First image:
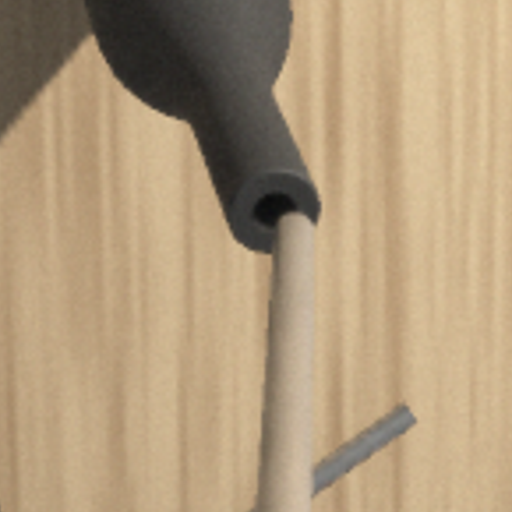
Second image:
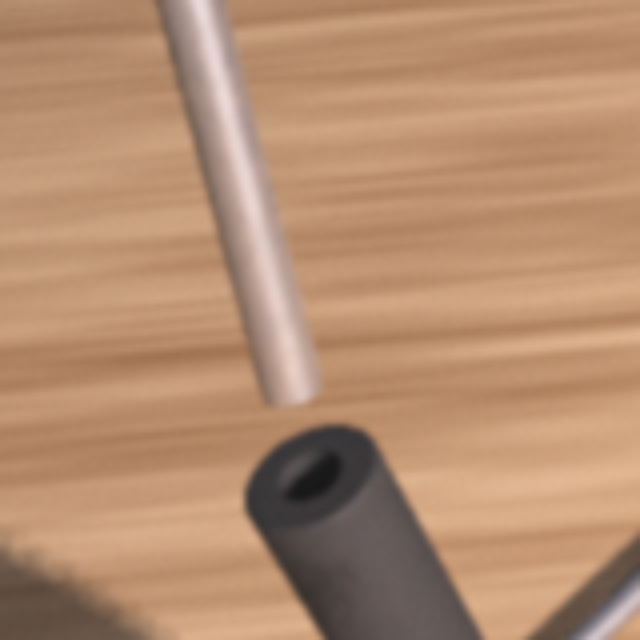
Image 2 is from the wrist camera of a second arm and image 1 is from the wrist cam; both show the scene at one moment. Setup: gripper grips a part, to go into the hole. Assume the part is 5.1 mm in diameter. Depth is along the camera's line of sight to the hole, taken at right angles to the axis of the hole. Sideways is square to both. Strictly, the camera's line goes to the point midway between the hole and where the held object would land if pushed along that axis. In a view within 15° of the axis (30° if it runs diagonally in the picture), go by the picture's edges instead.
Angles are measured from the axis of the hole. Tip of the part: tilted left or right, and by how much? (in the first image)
Right by 8.2°
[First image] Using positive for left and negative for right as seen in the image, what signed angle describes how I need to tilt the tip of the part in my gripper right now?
8.2°
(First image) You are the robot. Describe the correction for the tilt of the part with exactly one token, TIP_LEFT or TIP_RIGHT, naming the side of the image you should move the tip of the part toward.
TIP_LEFT
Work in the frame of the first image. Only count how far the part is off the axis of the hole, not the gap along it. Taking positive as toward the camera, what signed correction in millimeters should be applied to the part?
-2.3 mm
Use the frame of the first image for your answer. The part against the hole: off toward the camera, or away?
toward the camera
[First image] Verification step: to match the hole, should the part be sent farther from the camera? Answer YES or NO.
YES
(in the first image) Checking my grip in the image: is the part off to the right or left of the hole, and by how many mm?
Right, 1.3 mm
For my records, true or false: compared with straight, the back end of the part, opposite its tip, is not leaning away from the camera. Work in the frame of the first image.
True
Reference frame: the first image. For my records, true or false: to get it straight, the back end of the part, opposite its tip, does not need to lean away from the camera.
False
